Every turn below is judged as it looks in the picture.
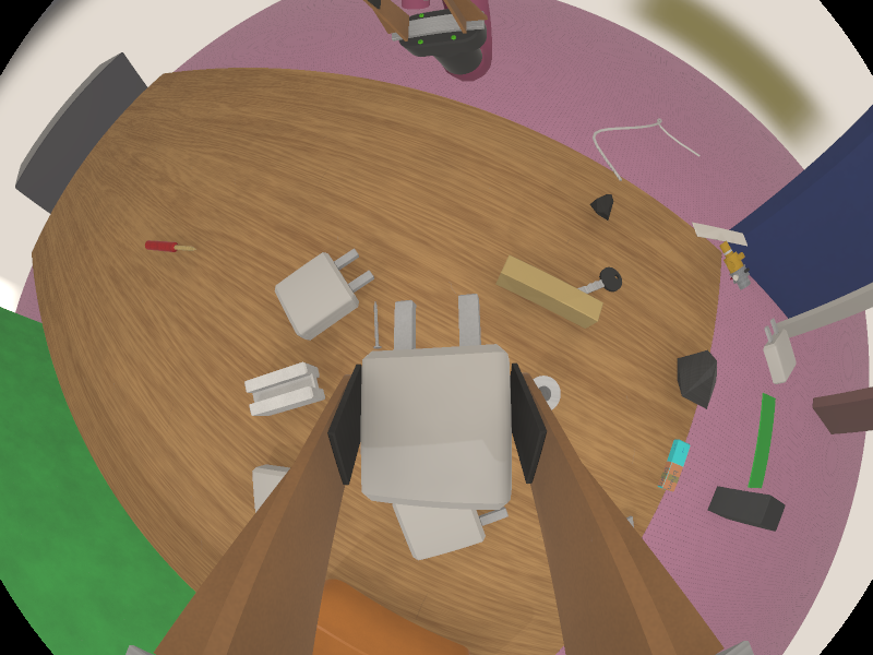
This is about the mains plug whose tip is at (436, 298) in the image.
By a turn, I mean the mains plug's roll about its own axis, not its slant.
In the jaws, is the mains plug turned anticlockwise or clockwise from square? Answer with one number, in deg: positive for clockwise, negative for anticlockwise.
-15
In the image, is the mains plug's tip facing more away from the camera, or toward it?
away
